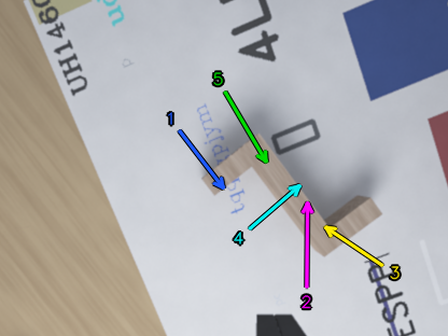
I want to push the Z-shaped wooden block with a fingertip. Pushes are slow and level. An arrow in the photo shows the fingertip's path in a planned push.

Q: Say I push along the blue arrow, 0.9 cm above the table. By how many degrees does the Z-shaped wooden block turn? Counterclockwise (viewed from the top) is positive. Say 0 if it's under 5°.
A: 15

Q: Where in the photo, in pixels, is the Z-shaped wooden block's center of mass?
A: (288, 195)

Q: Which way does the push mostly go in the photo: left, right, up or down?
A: down
